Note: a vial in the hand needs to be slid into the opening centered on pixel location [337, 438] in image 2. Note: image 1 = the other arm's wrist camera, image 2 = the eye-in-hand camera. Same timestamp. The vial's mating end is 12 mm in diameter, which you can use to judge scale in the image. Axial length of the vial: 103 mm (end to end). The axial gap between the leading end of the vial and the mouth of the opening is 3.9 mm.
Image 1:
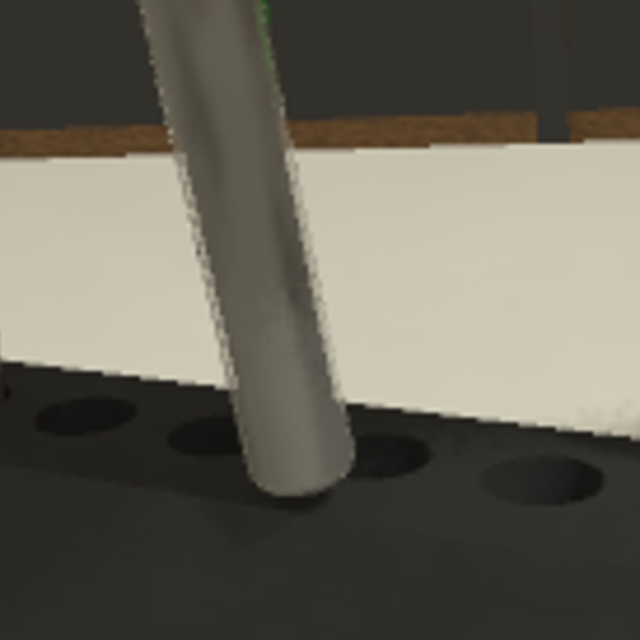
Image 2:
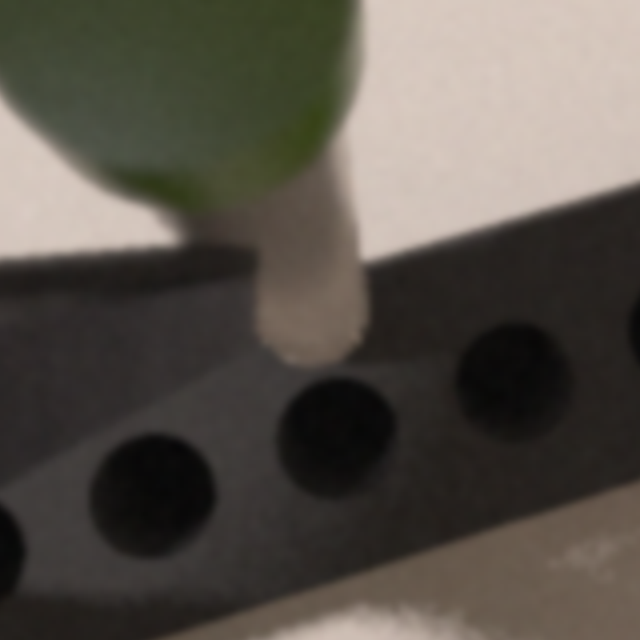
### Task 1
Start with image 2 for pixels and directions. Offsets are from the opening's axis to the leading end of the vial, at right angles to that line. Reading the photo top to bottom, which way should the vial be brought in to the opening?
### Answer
Toward the bottom

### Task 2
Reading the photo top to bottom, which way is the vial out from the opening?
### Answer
Toward the top

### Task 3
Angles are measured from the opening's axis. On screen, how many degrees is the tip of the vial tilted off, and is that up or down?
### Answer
10.4°, down

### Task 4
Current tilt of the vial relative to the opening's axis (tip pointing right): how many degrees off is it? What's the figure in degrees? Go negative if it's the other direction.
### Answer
0.5
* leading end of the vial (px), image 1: (303, 469)
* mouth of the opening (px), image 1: (373, 456)
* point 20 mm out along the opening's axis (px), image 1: (363, 296)
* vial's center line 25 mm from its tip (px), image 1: (259, 268)
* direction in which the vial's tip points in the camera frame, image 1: [0.20, 0.91, 0.36]
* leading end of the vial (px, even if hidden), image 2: (314, 312)
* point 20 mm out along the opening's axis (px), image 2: (331, 470)
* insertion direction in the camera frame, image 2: [-0.13, 0.08, 0.99]
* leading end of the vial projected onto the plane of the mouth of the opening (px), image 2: (316, 310)
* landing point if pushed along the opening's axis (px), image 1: (305, 502)

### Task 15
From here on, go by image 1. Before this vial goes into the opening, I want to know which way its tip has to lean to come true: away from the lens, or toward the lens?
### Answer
Toward the lens

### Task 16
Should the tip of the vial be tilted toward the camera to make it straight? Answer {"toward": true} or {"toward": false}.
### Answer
{"toward": true}
